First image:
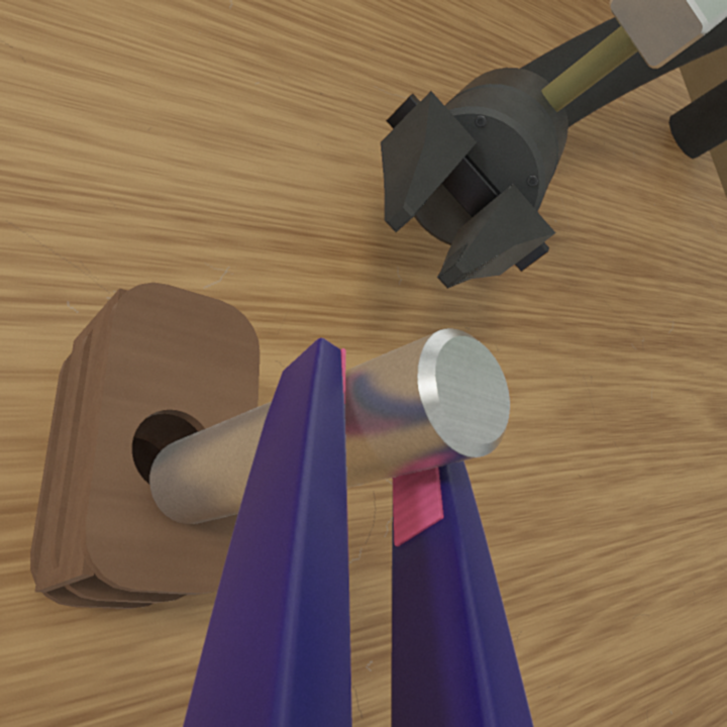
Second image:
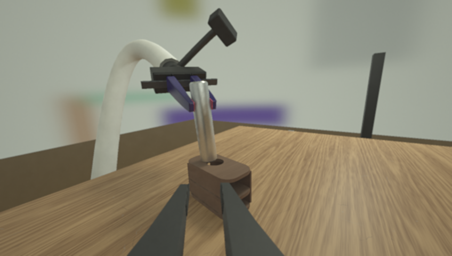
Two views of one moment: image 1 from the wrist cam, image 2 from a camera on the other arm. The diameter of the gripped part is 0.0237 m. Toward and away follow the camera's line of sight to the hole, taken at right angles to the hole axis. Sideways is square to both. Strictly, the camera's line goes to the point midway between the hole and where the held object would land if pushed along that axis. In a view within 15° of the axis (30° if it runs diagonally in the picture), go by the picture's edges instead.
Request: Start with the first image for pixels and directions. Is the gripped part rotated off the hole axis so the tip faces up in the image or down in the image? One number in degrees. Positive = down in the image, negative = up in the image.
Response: -4
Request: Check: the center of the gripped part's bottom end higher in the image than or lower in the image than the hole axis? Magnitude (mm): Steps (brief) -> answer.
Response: Tip at (186, 482), hole at (174, 450)
Gap along the axis ≈ 1.9 mm
Pushed straight in, it lands at (183, 483)
Its miss has a component of 33.5 px down in the image
Scale that way ≈ 3.49 px/mm
Offset = 33.5 / 3.49 = 9.6 mm
Final answer: Lower, 9.6 mm
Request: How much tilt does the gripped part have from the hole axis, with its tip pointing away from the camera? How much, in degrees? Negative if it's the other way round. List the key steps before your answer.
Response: Tip at (186, 482)
50 mm back along its center line: (287, 449)
If it were straight, that would be at (276, 438)
The difference has a component of 4.4 px farther from the camera
At about 3.57 px/mm, that's 4.4 / 3.57 = 1.2 mm
Its back end leans asin(1.2 / 50) = 1° that way, so its tip points closer to the camera
Final answer: -1
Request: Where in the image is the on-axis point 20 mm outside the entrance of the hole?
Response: (204, 433)
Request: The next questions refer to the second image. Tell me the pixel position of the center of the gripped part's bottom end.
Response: (209, 159)
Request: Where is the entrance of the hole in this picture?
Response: (215, 161)
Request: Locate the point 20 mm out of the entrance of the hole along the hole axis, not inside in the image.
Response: (214, 148)
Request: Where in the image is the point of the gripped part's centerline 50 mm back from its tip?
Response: (204, 125)
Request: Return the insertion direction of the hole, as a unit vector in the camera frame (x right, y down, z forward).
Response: [0.03, 0.97, 0.22]
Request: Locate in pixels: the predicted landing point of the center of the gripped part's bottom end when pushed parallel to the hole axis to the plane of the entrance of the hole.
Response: (209, 161)
